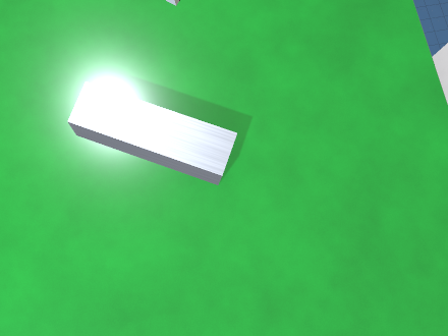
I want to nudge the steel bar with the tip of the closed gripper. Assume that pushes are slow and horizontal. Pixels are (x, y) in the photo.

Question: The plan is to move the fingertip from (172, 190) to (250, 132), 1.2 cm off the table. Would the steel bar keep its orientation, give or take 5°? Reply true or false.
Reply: false
